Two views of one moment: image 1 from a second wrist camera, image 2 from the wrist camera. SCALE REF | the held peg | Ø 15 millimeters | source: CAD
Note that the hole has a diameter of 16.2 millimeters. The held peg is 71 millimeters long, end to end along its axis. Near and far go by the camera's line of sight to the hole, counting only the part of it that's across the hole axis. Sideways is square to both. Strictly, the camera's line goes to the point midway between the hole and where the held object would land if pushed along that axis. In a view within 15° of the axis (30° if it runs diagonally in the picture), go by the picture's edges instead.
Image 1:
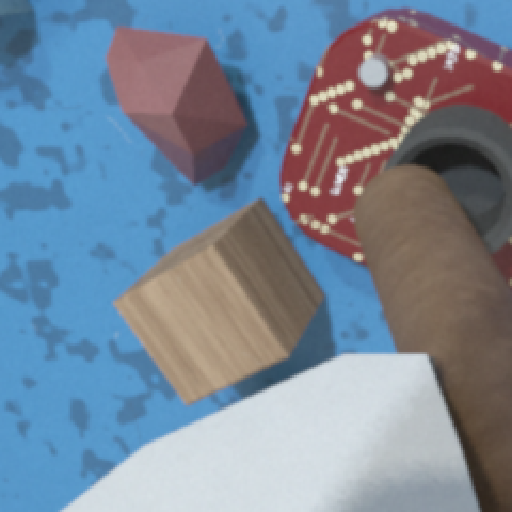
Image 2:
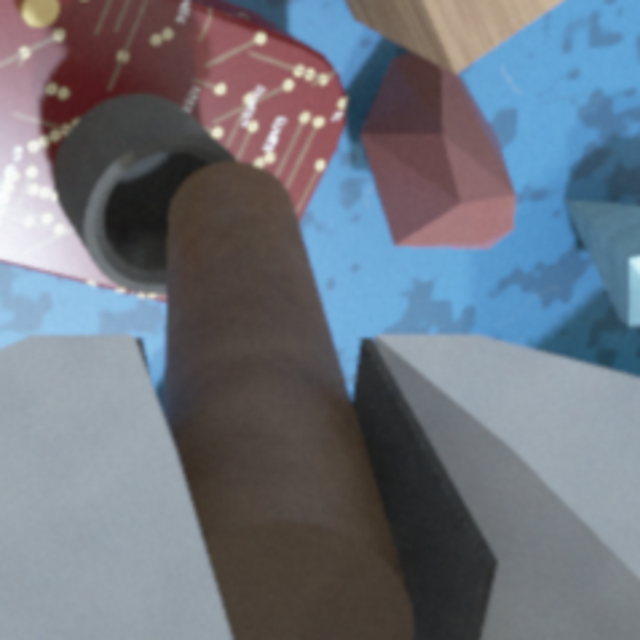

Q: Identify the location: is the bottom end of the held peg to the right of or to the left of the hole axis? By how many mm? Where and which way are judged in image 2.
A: right, 5.3 mm
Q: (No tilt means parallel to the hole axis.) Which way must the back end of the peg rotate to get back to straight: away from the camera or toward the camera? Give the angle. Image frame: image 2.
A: Away from the camera, 17°
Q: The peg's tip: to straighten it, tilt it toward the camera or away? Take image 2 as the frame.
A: Toward, by 17°.
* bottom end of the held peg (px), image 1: (404,213)
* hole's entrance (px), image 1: (449,198)
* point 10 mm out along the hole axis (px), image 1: (441,220)
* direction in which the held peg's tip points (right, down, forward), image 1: [-0.13, -0.48, 0.87]
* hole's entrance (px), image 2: (169,217)
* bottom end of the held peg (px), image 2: (231,221)
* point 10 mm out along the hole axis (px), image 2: (198,253)
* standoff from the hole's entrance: 5.0 mm
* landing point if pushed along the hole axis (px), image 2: (215,204)
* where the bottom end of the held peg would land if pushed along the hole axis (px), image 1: (409,202)
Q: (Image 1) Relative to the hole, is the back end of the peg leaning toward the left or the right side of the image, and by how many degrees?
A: Toward the right side, 21 degrees
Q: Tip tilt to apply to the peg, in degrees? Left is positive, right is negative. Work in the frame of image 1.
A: -21°
